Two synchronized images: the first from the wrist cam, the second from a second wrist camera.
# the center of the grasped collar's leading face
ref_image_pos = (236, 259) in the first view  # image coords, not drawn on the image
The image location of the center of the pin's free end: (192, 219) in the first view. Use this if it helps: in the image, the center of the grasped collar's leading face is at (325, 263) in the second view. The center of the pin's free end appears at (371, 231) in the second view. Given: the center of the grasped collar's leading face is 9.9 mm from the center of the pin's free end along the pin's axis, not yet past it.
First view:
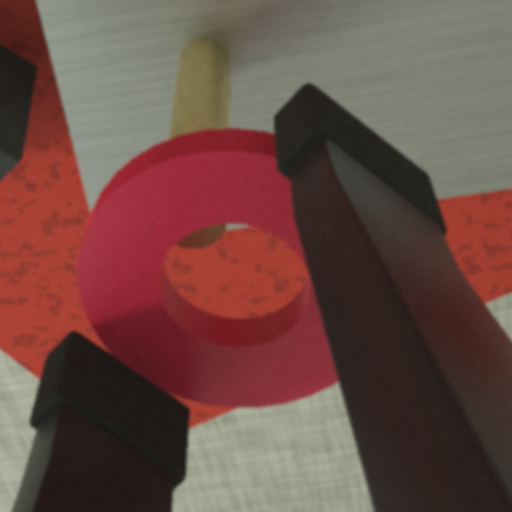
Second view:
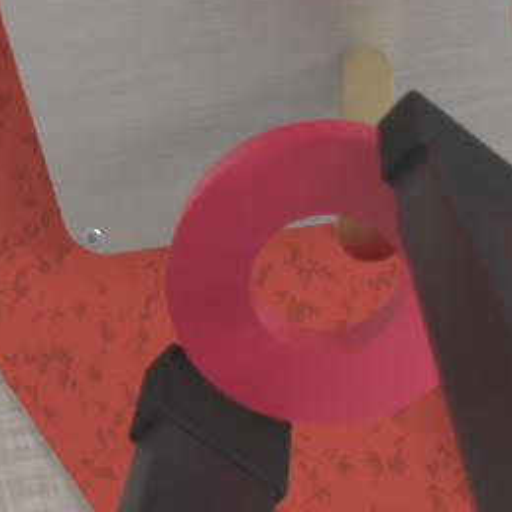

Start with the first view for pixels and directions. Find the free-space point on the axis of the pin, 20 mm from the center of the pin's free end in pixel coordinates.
(186, 297)
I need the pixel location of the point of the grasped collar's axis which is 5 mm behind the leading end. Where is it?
(234, 281)
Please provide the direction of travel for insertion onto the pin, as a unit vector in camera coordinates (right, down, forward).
[0.04, -0.36, 0.93]
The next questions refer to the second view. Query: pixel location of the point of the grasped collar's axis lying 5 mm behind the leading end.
(327, 281)
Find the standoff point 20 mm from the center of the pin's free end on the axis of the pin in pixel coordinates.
(374, 310)
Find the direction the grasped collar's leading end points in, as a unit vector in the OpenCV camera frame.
[-0.01, -0.30, 0.95]
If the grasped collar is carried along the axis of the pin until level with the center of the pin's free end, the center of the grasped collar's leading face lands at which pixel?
(326, 227)
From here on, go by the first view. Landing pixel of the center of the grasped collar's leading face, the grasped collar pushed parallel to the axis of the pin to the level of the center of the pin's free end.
(236, 223)
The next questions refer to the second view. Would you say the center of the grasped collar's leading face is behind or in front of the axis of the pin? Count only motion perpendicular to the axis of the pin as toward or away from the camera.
in front
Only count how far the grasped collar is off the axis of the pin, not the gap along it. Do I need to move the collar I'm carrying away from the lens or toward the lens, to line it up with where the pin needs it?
I need to move it away from the lens.
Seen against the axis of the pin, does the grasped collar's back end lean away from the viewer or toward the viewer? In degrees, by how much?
toward, 4 deg
